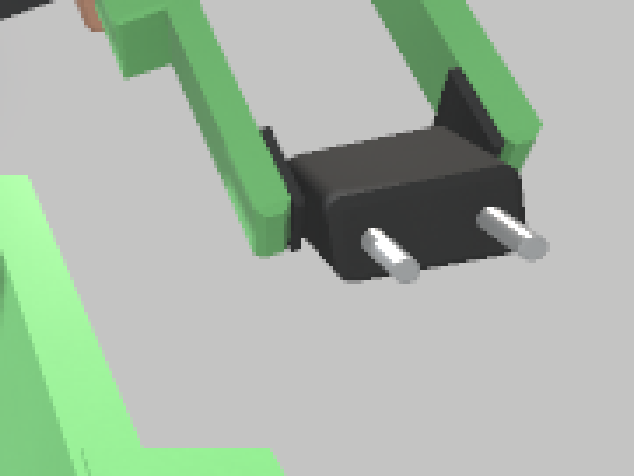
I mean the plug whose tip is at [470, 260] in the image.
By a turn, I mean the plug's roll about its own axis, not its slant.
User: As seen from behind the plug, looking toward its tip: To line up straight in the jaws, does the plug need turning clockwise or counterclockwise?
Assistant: Clockwise
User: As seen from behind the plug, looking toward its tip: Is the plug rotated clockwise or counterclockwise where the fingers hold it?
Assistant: Counterclockwise
